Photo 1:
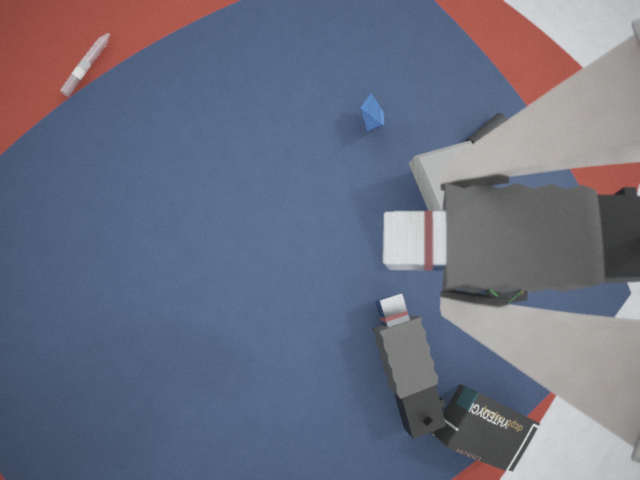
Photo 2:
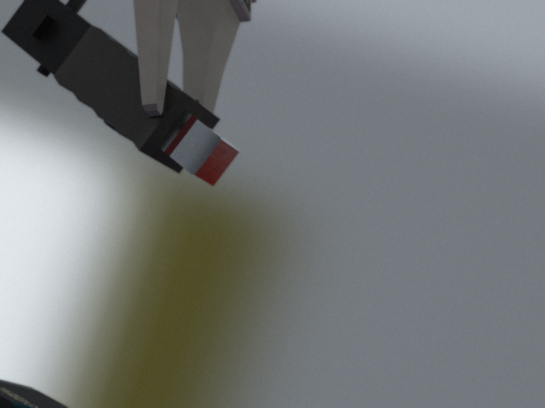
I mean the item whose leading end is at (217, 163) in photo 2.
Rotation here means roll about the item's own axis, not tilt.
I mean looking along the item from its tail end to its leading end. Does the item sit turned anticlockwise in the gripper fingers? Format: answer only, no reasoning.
no
